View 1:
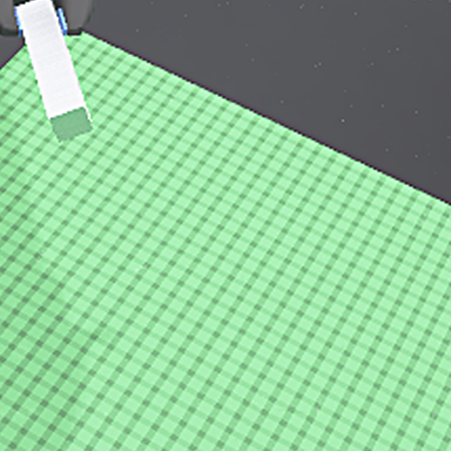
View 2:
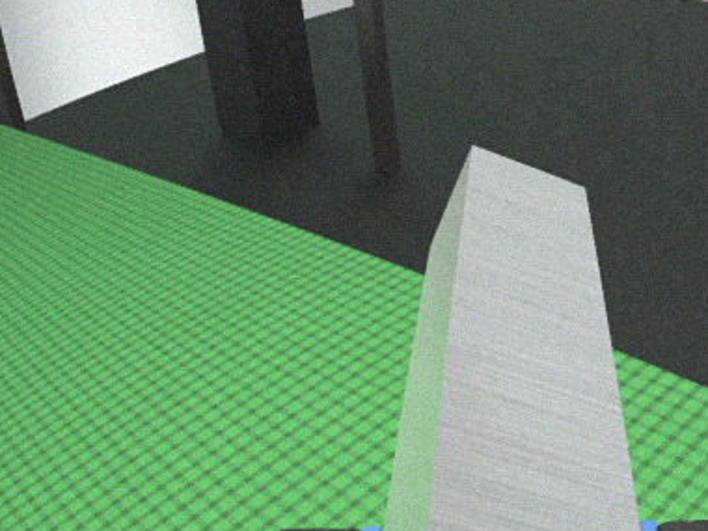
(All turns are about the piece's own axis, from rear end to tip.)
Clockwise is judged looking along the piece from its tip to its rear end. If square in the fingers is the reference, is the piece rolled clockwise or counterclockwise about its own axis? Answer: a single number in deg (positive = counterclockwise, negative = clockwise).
25
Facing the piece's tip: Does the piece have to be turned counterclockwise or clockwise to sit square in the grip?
Clockwise
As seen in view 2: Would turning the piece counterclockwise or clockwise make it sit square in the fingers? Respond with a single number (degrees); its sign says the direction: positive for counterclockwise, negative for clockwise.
25
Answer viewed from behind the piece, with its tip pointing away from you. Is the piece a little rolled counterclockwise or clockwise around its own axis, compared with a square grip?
Clockwise
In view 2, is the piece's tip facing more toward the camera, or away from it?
Away
